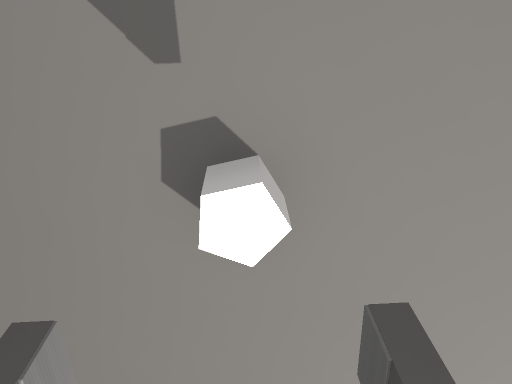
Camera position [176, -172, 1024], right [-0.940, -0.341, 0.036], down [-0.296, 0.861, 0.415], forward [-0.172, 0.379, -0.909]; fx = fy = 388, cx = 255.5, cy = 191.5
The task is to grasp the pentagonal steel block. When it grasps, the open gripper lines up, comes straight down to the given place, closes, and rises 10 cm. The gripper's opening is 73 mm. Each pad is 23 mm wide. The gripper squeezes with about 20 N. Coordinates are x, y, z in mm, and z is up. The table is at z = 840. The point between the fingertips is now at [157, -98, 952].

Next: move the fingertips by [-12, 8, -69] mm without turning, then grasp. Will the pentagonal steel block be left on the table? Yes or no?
Yes

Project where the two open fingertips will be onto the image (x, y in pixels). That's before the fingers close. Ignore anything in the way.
[160, 245] and [331, 237]

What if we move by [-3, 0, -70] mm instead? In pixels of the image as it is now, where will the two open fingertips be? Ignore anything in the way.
[143, 222] and [318, 213]

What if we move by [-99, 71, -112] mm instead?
[284, 328] and [400, 322]
